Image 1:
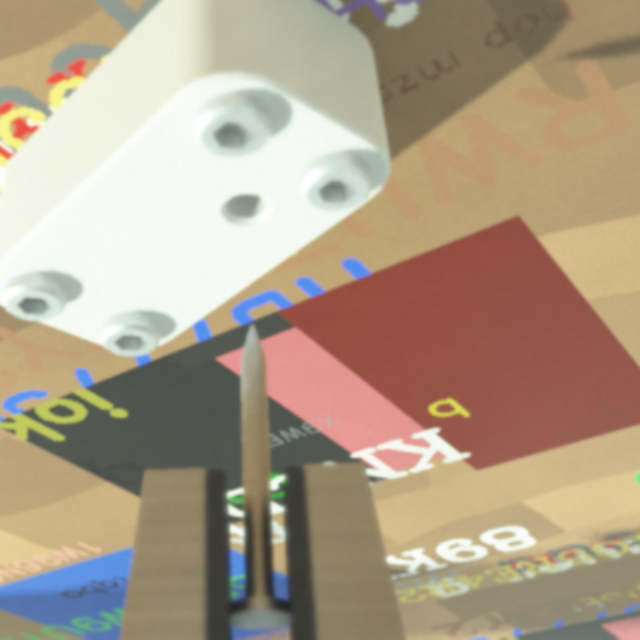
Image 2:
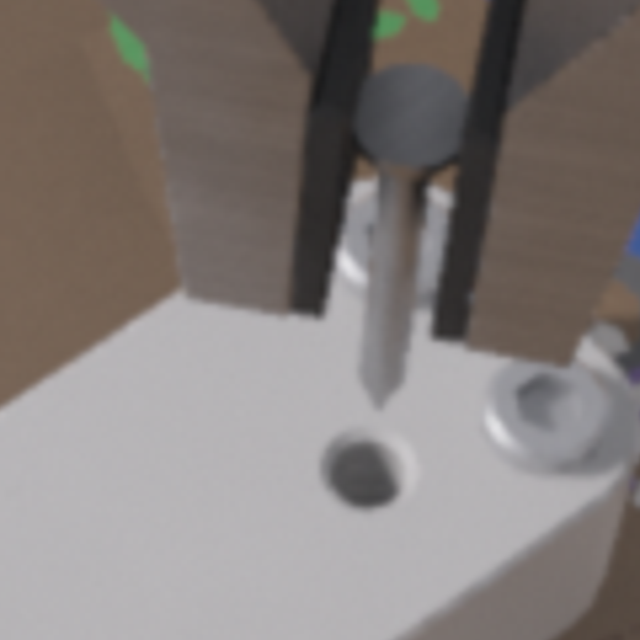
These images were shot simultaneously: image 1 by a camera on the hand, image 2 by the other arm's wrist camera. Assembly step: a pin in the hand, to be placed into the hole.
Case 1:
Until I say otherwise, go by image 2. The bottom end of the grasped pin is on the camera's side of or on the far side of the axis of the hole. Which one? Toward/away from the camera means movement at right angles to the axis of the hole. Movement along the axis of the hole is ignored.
camera's side
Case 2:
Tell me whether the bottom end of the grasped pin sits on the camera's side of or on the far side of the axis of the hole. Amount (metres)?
camera's side, 0.0027 m
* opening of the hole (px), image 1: [246, 210]
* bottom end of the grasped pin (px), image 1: [252, 326]
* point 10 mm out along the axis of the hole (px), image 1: [249, 294]
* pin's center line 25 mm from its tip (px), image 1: [260, 603]
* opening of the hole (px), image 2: [369, 469]
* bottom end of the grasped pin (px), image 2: [378, 406]
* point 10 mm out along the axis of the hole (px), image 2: [382, 376]
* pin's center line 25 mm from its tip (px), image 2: [410, 130]
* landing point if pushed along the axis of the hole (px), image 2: [363, 514]
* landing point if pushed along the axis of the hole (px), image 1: [248, 226]
